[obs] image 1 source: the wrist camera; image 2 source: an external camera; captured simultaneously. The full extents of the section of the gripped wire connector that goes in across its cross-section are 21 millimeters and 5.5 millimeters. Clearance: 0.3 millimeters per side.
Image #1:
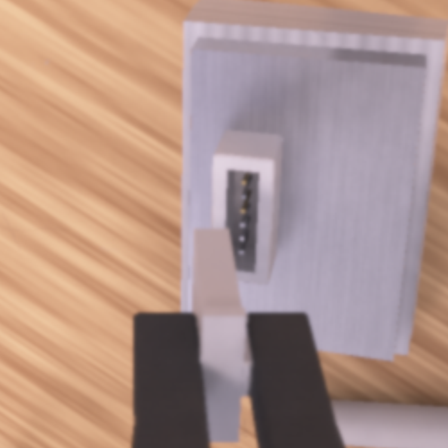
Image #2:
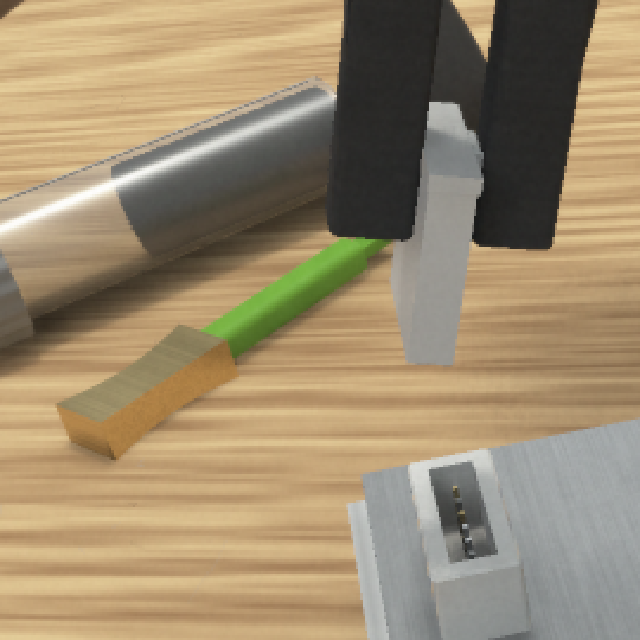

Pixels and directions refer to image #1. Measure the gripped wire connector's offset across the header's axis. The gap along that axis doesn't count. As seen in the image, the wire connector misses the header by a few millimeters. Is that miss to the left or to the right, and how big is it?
To the left, 2 mm
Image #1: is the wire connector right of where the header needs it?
no
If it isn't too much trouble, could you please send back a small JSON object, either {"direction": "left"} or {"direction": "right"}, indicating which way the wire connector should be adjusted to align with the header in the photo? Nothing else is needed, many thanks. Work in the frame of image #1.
{"direction": "right"}
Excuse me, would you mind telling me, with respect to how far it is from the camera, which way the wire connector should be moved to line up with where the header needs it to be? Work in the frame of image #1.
Farther from the camera
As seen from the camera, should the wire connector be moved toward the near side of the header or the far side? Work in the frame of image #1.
far
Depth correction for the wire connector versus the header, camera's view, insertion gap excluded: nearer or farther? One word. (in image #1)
farther
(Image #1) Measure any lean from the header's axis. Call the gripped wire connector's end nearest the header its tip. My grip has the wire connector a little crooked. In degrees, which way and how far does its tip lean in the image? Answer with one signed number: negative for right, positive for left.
15°
